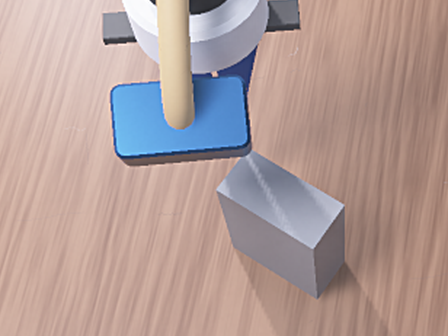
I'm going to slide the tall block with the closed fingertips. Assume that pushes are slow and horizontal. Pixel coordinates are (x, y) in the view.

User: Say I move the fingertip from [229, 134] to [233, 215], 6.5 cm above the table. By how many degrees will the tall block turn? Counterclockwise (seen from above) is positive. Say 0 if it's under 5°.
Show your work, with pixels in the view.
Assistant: In the view, it goes mostly down.
The center of mass is at [284, 227]. Projected to the push's height, it's at [282, 215].
The push's line passes left of the center of mass.
Pushing down, left of the center of mass, turns it counterclockwise.
Answer: 21
